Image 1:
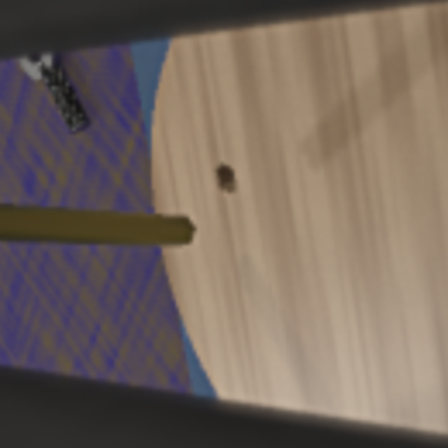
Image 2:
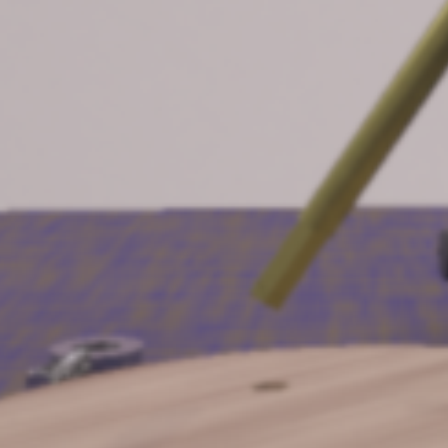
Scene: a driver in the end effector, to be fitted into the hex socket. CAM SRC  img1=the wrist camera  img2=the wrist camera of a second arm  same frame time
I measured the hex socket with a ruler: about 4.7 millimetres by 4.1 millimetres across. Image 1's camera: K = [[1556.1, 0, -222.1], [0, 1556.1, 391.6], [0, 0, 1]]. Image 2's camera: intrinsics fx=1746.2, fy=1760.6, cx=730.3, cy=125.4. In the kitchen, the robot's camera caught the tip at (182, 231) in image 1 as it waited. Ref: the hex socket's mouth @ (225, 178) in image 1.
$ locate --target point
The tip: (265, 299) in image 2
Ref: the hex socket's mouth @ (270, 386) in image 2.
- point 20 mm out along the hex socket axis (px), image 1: (106, 220)
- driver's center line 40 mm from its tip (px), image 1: (27, 223)
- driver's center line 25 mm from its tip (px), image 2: (392, 115)
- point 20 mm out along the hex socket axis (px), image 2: (269, 211)
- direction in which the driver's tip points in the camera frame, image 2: [-0.58, 0.81, 0.09]
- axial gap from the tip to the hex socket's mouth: 11.1 mm
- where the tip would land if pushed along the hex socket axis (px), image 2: (266, 398)
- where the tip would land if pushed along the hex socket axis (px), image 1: (247, 208)
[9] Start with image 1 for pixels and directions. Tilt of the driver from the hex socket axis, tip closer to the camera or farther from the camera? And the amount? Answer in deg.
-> farther, 33.0°
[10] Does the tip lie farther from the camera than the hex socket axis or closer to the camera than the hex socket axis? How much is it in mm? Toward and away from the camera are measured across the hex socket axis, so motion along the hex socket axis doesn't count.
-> closer, 2.8 mm
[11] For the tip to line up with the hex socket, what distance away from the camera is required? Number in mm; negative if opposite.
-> 2.8
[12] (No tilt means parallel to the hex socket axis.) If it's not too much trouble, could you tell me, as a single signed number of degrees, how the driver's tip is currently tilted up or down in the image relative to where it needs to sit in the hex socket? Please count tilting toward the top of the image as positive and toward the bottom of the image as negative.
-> -10.6°
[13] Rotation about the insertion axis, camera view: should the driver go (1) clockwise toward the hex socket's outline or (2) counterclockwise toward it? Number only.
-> 2
